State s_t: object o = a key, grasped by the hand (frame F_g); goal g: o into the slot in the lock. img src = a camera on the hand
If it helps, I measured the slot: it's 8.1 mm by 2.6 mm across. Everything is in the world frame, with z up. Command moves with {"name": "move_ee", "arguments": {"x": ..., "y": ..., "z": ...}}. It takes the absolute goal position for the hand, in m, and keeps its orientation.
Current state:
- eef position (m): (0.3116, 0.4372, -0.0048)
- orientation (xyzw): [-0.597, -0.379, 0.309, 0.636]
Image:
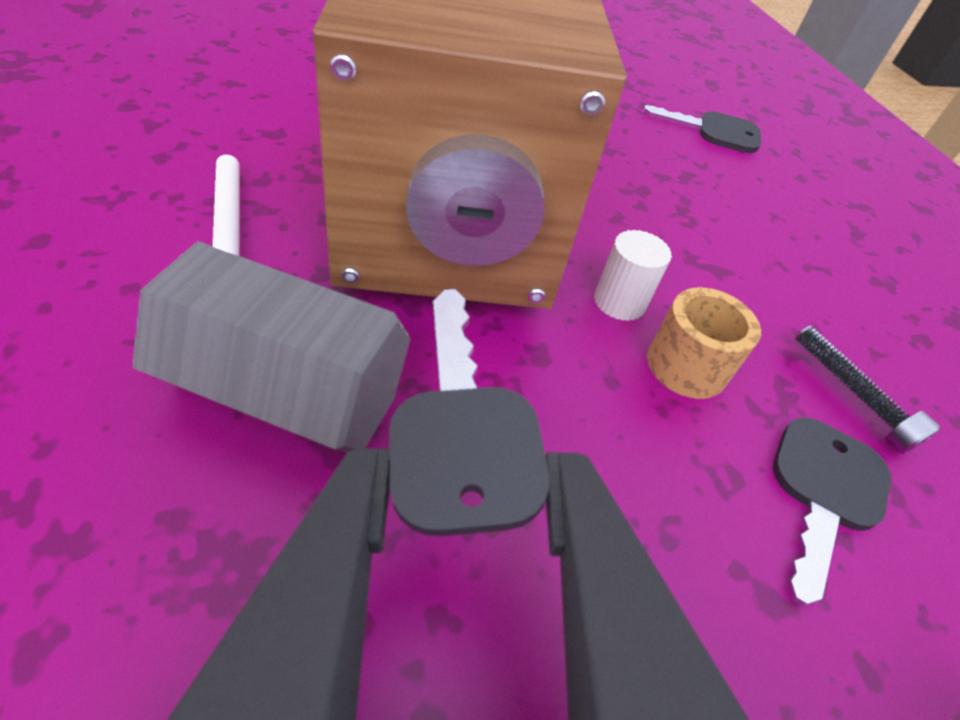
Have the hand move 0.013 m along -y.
{"name": "move_ee", "arguments": {"x": 0.3116, "y": 0.4242, "z": -0.0048}}
